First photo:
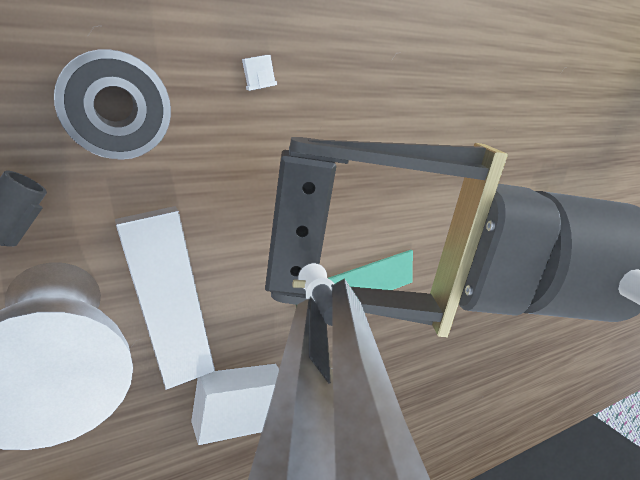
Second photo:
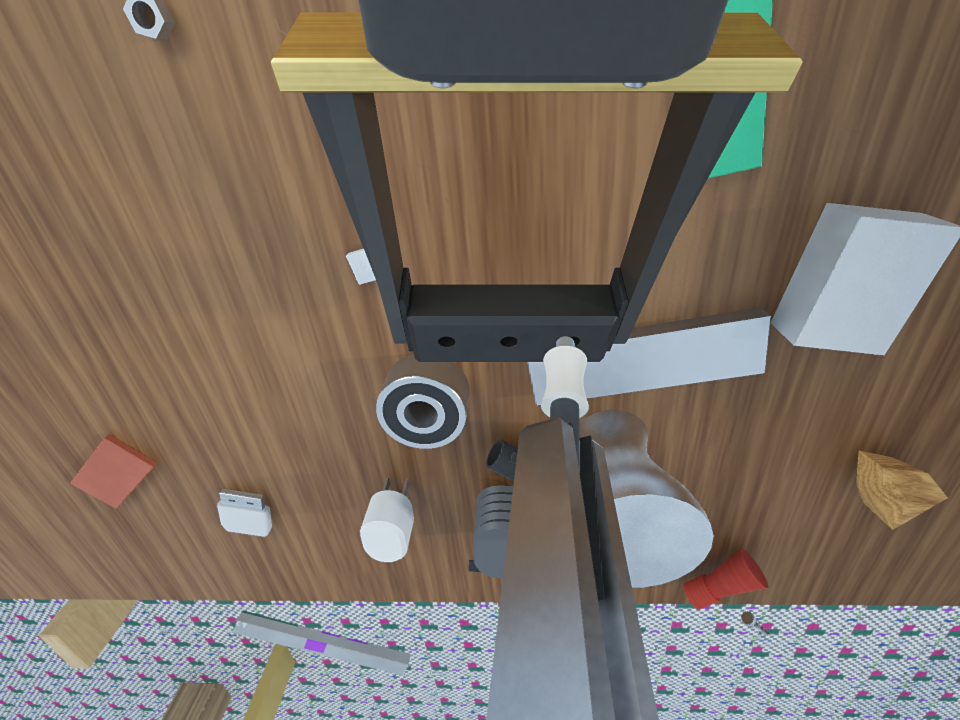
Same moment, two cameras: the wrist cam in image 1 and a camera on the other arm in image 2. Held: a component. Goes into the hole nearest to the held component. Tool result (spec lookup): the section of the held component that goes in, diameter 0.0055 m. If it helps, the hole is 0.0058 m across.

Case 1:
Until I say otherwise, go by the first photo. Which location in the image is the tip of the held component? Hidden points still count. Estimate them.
[309, 270]
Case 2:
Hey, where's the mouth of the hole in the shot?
[296, 271]
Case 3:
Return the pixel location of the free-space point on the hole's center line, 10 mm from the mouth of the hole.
[296, 281]
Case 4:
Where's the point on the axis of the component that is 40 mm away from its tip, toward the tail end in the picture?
[329, 307]
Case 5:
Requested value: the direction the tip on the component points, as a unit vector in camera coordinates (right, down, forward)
[-0.22, -0.28, 0.93]
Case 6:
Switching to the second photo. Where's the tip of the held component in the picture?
[565, 342]
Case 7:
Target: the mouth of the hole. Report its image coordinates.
[571, 342]
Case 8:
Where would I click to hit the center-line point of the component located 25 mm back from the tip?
[564, 404]
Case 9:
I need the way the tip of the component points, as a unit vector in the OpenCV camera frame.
[0.13, -0.72, 0.68]
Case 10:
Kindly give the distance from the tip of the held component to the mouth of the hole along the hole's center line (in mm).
4.4 mm
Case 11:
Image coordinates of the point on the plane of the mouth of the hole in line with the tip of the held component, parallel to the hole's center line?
[563, 331]
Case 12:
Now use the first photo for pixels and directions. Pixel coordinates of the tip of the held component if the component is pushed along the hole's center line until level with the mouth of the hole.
[308, 266]
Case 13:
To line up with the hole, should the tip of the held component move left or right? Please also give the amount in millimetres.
Left, 6.1 mm
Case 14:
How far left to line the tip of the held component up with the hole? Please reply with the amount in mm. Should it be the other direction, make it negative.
6.1
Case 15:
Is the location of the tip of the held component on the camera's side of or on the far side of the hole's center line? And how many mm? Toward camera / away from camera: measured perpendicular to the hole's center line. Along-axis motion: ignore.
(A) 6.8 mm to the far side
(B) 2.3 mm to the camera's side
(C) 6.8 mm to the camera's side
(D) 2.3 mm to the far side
B
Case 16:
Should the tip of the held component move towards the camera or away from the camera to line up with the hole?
Away
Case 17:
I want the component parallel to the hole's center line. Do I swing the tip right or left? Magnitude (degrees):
Right, 9.6 degrees
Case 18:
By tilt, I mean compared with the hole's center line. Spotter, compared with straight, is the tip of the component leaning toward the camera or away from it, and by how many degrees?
Away from the camera, 6.1°
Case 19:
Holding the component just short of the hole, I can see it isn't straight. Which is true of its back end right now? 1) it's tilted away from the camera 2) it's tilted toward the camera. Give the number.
2
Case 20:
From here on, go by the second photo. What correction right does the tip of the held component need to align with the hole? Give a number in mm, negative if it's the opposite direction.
1.9
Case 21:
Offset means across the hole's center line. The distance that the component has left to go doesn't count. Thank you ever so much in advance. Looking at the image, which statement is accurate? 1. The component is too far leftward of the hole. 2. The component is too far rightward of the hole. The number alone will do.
1
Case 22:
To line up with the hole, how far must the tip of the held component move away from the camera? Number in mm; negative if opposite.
6.2
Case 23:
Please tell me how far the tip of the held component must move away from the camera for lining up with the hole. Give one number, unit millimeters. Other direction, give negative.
6.2
